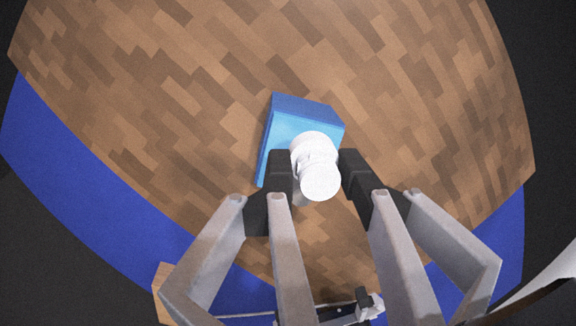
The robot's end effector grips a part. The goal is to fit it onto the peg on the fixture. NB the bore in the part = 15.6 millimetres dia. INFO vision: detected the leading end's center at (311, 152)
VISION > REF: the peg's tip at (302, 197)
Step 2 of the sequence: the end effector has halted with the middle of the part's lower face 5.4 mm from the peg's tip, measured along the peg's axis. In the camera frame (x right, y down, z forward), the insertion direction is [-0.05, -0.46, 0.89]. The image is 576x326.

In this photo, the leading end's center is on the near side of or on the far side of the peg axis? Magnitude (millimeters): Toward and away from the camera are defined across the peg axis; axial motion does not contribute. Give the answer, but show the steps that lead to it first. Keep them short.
Leading end at (311, 152), peg at (302, 197)
Gap along the axis ≈ 5.4 mm
Pushed straight on, it lands at (310, 148)
Its miss has a component of 46.1 px to the near side
Scale that way ≈ 1.42 px/mm
Offset = 46.1 / 1.42 = 32.5 mm
Answer: near side, 32.5 mm
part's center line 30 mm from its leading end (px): (319, 180)
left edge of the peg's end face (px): (291, 200)
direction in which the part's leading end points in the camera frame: [-0.05, -0.46, 0.89]
